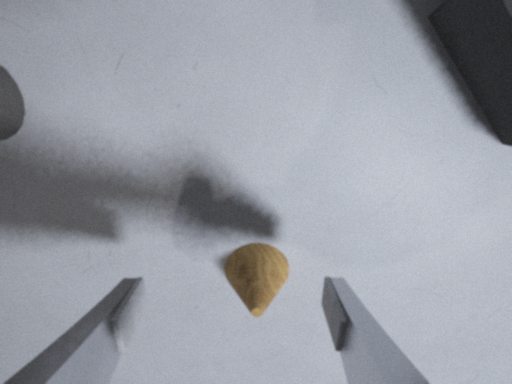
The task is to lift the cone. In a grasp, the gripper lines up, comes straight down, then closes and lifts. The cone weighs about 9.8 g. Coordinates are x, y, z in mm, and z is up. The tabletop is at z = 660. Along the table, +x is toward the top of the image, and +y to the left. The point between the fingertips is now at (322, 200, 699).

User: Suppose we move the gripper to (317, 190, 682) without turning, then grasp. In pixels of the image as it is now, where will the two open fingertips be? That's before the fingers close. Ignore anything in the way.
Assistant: (178, 274) and (332, 274)

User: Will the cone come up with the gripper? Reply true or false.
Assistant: false
